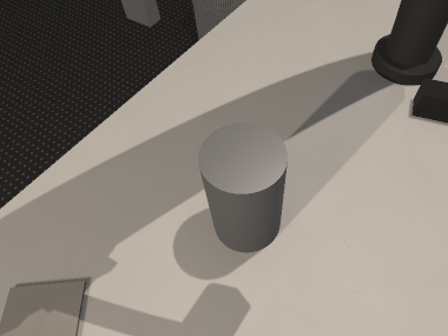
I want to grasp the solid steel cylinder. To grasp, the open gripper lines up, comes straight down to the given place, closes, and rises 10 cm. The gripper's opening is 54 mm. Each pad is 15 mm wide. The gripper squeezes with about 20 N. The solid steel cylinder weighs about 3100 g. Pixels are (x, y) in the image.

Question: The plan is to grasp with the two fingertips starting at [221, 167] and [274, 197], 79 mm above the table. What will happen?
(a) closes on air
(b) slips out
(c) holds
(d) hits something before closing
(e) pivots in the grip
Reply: d
